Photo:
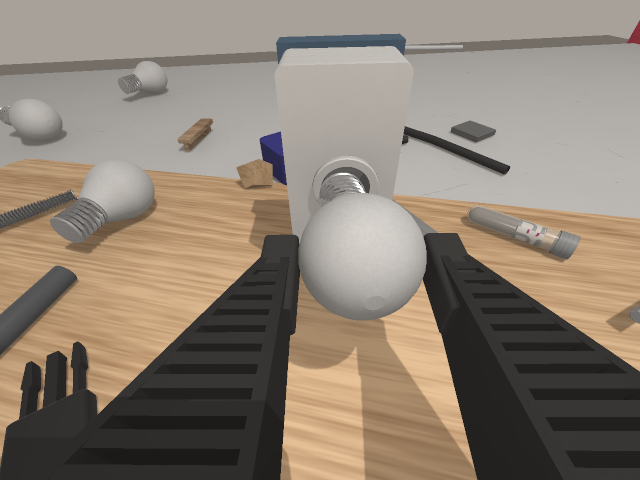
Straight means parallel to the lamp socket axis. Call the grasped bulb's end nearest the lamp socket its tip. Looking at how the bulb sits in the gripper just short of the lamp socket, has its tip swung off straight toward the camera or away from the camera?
Its tip has swung 5° away from the camera.
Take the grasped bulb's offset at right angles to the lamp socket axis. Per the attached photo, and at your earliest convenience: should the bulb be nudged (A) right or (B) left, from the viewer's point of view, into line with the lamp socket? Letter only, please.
A
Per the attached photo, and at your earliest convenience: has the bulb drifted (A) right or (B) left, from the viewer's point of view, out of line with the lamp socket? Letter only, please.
B
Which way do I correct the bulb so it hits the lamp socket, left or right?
right
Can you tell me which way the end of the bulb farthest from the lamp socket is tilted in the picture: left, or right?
Right
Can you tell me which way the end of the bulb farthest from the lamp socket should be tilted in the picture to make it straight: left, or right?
Left
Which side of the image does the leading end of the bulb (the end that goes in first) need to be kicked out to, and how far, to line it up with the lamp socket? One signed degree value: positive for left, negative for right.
-6°
